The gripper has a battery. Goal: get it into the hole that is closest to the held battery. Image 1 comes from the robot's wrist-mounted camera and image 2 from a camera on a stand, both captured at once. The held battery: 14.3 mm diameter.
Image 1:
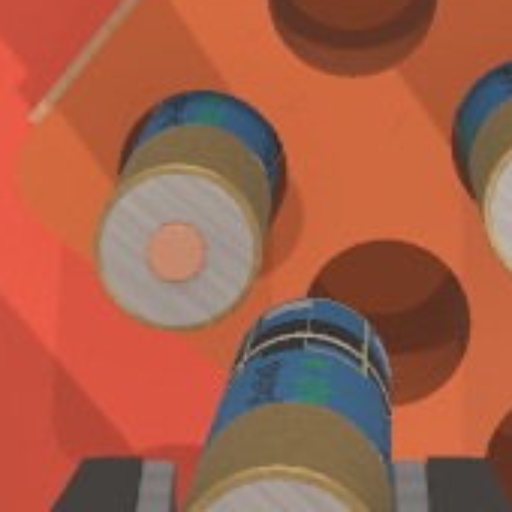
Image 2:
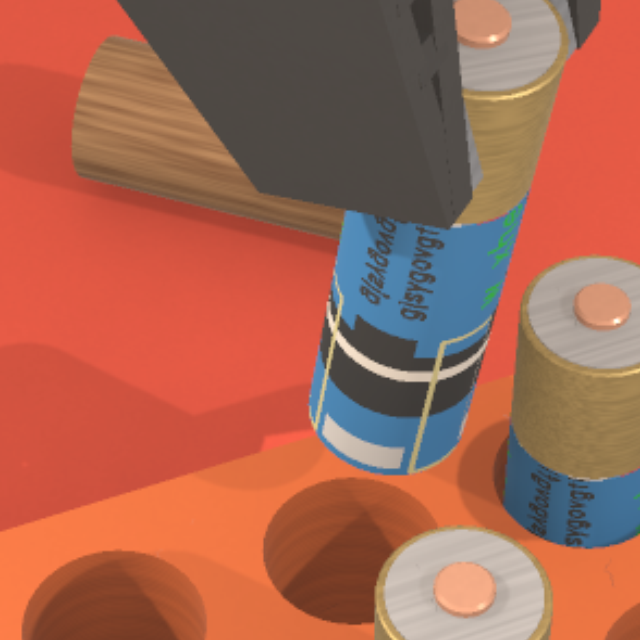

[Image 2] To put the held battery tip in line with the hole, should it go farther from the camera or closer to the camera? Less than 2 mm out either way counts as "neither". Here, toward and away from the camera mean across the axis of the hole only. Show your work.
Image 2: tip at x=386, y=413, hole at x=353, y=549
Image 1: tip at x=311, y=376, hole at x=385, y=323
Let g be the gap along the axis, d the offset away from image 2's camera, and s the offset to the right in image 2
s ≈ 2.7 mm
In image 2 it looks 12.4 mm out along the axis: 0.59 g + 0.81 d - 0.01 s = 12.4
In image 1 it looks -7.0 mm across the axis (right is positive): -0.91 d - 0.41 s = -7.0
Solving: g = 12.2 mm, d = 6.5 mm
So: closer
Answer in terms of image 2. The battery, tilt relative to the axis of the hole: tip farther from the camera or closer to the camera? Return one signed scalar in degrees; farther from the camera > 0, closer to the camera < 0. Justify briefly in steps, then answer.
Tip at x=386, y=413
50 mm back along its center line: x=477, y=28
If it were straight, that would be at x=397, y=3
The difference has a component of 19.4 px closer to the camera
At about 8.81 px/mm, that's 19.4 / 8.81 = 2.2 mm
Its tail end leans asin(2.2 / 50) = 3° that way, so its tip points farther from the camera
So: 3
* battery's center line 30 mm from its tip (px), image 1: x=295, y=482
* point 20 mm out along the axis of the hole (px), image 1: x=390, y=405
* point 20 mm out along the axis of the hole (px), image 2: x=355, y=413
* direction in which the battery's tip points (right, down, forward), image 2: [-0.11, 0.64, 0.76]
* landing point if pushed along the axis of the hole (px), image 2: x=383, y=494
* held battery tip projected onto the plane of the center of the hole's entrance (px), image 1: x=314, y=329
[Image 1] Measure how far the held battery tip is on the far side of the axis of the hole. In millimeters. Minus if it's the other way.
0.6
